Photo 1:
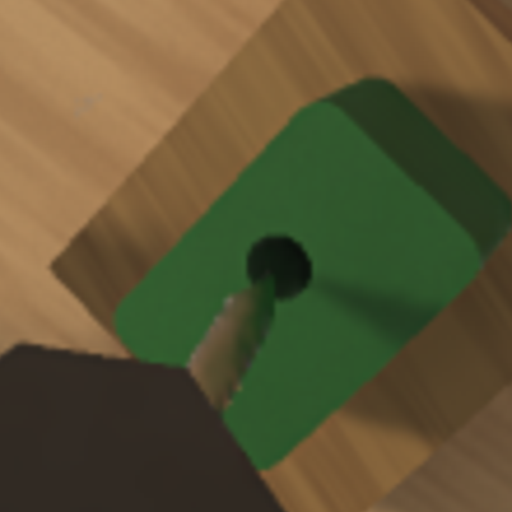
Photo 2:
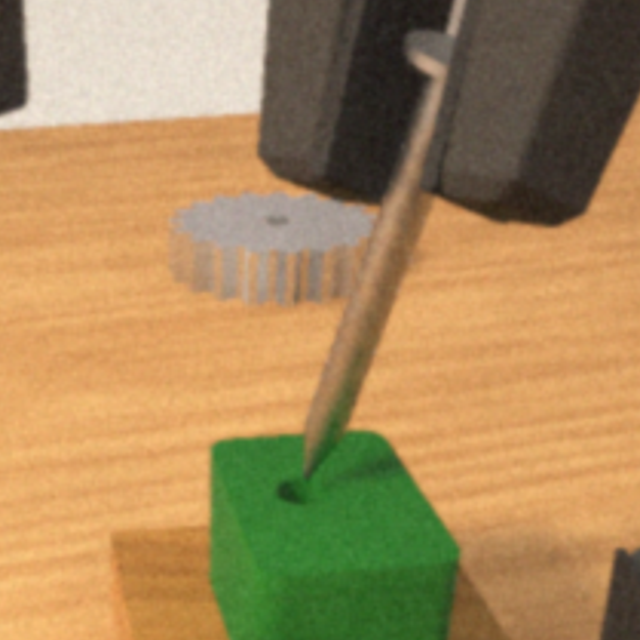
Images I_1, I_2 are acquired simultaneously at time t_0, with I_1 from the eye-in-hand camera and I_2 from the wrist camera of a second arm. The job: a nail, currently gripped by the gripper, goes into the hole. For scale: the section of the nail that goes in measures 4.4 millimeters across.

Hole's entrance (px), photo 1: [278, 267]
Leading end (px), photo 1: [271, 276]
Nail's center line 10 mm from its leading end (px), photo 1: [234, 338]
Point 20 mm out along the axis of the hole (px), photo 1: [189, 334]
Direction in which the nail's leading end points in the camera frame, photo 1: [0.35, -0.31, 0.88]
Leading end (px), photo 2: [306, 477]
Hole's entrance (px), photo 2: [303, 491]
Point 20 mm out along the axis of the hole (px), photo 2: [314, 308]
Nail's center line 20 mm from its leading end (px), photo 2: [368, 309]
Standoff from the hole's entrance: 1.7 mm
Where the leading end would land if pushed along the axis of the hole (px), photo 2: [305, 492]
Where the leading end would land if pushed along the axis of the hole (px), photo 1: [278, 270]
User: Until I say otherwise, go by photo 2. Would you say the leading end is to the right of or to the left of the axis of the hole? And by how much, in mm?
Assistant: 0.2 mm right
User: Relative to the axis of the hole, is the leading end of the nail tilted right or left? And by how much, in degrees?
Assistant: 14 degrees left
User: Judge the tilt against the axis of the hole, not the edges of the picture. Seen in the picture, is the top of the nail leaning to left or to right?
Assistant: right
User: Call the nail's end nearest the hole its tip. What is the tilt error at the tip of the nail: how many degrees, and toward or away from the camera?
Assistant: 7° away from the camera
